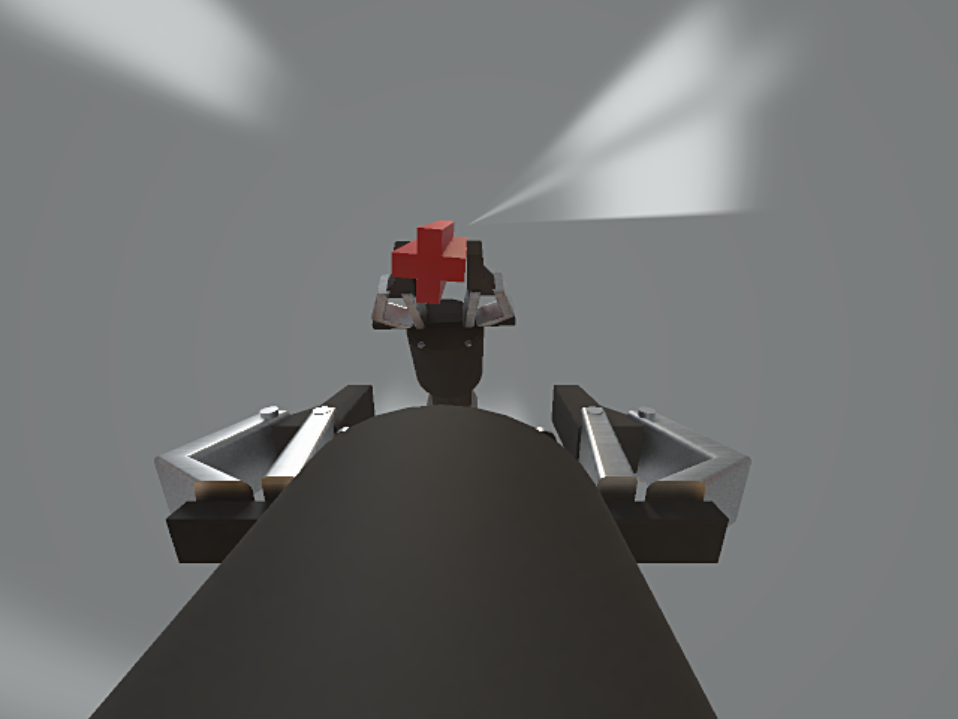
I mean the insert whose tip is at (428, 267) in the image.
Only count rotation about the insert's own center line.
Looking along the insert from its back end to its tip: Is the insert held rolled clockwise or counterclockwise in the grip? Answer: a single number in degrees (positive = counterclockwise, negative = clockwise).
6
